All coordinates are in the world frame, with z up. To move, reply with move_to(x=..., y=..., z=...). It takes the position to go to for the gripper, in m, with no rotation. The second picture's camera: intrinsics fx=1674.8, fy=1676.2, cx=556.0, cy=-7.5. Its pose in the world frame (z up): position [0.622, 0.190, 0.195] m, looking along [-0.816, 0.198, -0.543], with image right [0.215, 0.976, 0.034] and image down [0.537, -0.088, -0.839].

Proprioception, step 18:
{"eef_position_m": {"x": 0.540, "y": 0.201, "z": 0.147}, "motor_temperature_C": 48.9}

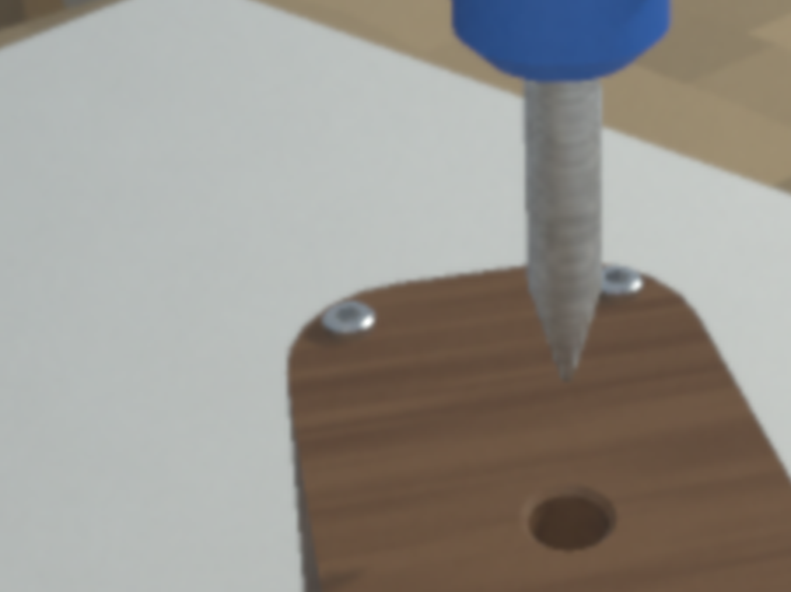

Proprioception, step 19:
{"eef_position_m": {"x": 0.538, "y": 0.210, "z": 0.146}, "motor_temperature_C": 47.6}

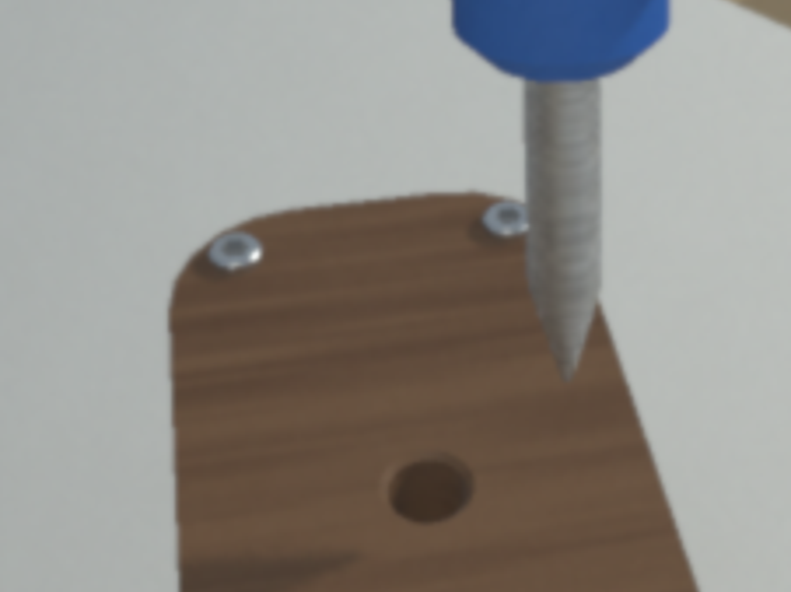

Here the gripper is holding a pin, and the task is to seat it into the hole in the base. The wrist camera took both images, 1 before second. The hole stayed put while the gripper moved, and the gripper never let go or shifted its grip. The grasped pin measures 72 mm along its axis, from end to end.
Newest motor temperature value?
47.6 C
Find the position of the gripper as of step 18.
{"x": 0.540, "y": 0.201, "z": 0.147}
